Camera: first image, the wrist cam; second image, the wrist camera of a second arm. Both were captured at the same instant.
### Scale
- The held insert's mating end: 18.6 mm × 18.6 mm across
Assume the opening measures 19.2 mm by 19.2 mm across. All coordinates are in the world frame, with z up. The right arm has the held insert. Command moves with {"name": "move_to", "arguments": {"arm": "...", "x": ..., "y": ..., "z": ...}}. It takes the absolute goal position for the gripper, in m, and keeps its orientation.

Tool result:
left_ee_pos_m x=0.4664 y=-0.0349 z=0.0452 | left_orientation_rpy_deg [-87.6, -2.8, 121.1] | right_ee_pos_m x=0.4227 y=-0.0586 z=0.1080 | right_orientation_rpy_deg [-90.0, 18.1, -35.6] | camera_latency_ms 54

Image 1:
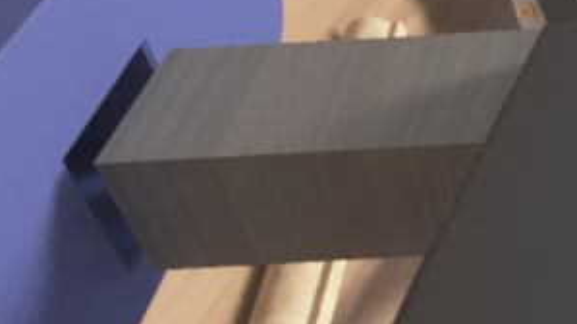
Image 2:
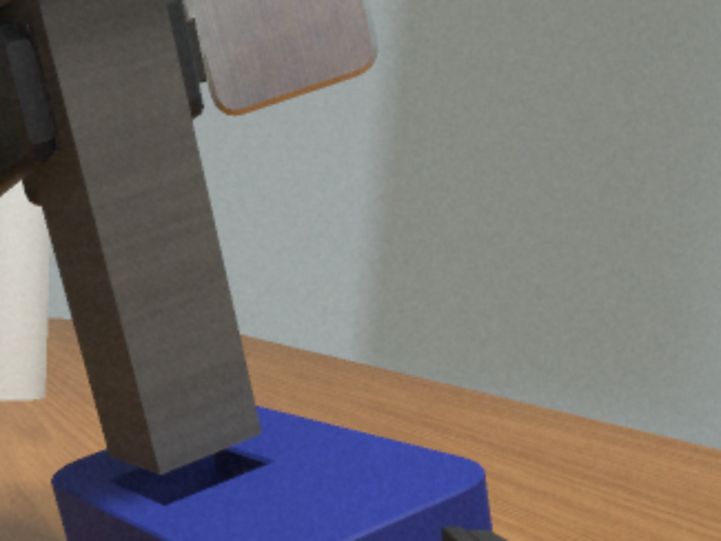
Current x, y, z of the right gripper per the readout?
x=0.4227 y=-0.0586 z=0.1080

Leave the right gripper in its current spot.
{"name": "move_to", "arguments": {"arm": "right", "x": 0.4227, "y": -0.0586, "z": 0.1080}}
